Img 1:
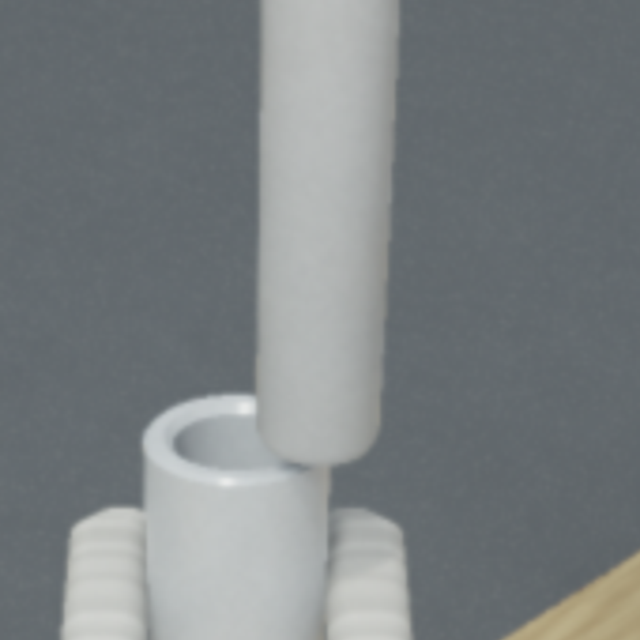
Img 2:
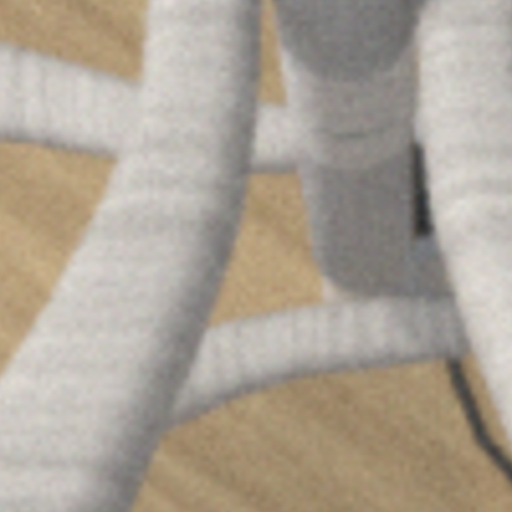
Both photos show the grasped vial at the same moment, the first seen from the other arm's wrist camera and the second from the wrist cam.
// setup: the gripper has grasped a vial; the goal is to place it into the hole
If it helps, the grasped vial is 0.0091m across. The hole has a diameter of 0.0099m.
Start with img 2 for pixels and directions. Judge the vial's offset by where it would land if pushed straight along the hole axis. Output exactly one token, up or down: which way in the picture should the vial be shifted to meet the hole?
up
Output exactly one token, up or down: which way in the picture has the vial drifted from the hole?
down
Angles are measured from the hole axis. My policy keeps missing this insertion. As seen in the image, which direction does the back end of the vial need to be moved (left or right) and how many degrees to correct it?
Right, 2 degrees
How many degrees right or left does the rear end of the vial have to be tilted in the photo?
2° right.
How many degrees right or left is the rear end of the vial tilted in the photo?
2° left.
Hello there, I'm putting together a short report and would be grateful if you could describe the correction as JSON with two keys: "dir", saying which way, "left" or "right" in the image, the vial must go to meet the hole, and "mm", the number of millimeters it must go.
{"dir": "right", "mm": 3.4}
